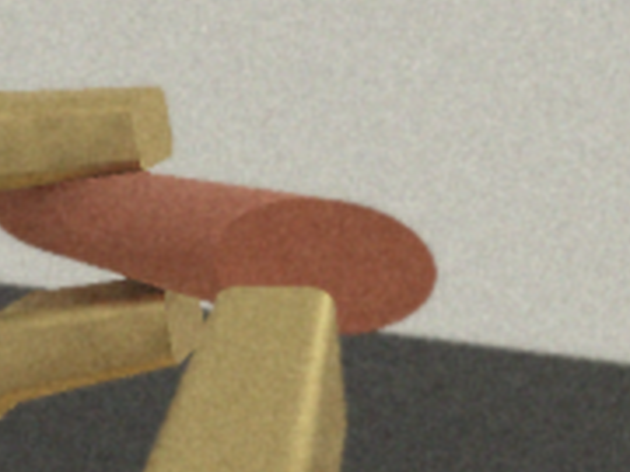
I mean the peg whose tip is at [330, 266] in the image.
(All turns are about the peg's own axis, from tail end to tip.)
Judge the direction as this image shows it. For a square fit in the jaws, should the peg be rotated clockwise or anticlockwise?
Anticlockwise
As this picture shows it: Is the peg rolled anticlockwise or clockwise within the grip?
Clockwise
